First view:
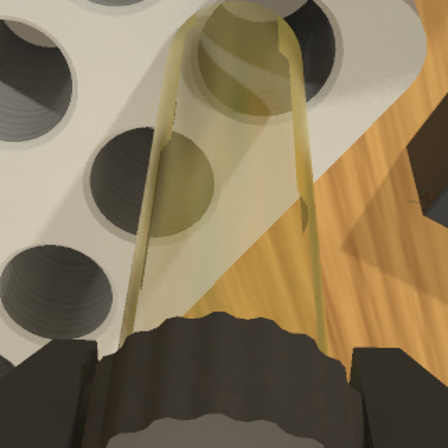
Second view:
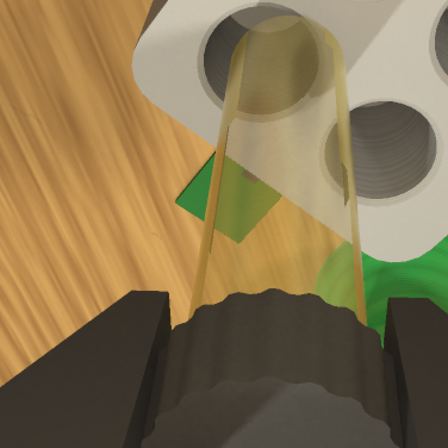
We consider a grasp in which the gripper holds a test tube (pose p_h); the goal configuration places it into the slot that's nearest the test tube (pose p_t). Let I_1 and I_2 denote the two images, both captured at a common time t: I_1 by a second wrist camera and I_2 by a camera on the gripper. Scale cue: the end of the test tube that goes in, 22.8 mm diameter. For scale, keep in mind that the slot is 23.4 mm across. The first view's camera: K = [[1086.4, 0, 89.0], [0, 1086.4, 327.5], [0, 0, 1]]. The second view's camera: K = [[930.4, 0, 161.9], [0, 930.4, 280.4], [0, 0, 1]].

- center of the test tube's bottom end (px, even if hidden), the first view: (233, 65)
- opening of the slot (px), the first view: (266, 56)
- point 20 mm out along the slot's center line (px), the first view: (266, 105)
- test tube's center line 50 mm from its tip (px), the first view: (227, 212)
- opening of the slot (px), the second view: (260, 64)
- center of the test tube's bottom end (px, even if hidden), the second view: (287, 69)
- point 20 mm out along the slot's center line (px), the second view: (256, 107)
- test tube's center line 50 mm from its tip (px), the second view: (282, 198)
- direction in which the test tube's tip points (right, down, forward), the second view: [0.12, -0.58, 0.80]
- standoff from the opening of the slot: 3.1 mm
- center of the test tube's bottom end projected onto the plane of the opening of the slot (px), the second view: (287, 63)
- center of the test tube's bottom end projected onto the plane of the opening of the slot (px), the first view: (233, 57)

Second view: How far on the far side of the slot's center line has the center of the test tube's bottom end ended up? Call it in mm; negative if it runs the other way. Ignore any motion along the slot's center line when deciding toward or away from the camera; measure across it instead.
-0.5

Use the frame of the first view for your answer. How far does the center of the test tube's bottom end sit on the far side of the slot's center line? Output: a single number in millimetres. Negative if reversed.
+0.2
